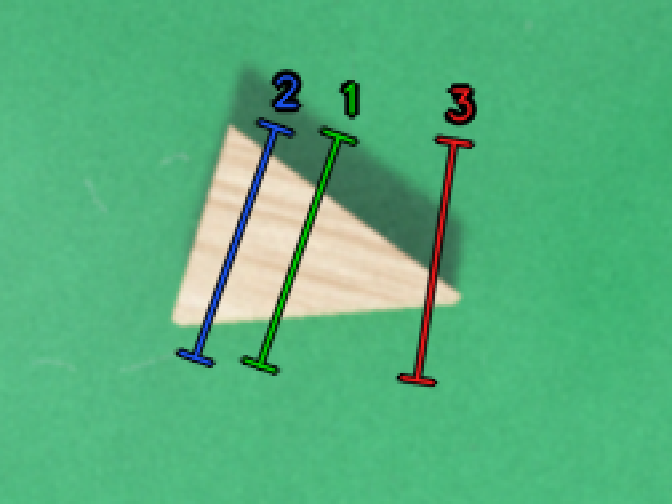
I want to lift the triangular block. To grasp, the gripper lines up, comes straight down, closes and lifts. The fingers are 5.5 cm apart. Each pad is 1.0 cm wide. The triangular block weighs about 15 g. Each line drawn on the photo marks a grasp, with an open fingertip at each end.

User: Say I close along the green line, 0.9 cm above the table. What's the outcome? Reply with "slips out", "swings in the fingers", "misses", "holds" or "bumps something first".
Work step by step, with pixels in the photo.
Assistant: Open fingertips: (259, 365) and (338, 136)
Way in: clear.
The fingers overlap it by 1.0 cm from their tips.
Width at the pads: 2.9 cm
Once gripped, the pads press on it about 20° from head-on.
Weight: about 15 g
Center of mass: (289, 251), 0.2 cm horizontally from the middle of where it's gripped
The pads can hold that.
Answer: holds
